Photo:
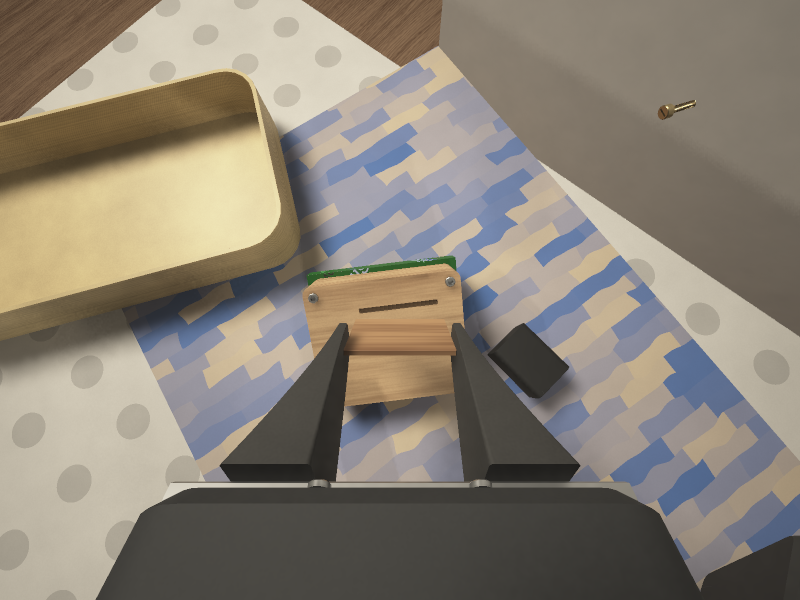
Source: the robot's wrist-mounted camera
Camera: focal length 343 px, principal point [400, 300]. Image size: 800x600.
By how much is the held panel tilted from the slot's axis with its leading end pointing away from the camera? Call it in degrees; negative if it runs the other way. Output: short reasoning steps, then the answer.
If it were straight, the held panel would be seen about 17° from end-on
It's seen about 18° from end-on
Its rear end leans 18 - 17 = 1° farther from the camera, so its leading end points closer to the camera
Final answer: -1
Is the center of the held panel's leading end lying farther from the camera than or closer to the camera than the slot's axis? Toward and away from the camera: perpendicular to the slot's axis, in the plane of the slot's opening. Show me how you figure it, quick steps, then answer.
Leading end at [399, 321], slot at [398, 306]
Gap along the axis ≈ 20.2 mm
Pushed straight in, it lands at [398, 309]
Its miss has a component of 3.0 px farther from the camera
Scale that way ≈ 1.87 px/mm
Offset = 3.0 / 1.87 = 1.6 mm
Final answer: Farther
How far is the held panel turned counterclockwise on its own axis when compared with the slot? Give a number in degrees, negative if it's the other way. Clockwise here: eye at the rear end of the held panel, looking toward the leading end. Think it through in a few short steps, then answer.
Across its leading end, its midline runs from [356, 321] to [443, 321]
Matched to the slot, that would run from [356, 325] to [443, 316]
So it's rolled about 7° clockwise
Final answer: -7
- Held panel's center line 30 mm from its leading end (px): [399, 346]
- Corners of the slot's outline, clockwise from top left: [358, 308], [437, 299], [438, 304], [359, 313]
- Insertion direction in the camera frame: [-0.03, -0.24, 0.97]
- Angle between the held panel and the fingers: 24°
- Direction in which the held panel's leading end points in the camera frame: [0.00, -0.26, 0.97]
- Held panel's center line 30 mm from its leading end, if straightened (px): [402, 344]
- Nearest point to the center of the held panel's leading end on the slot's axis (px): [399, 317]
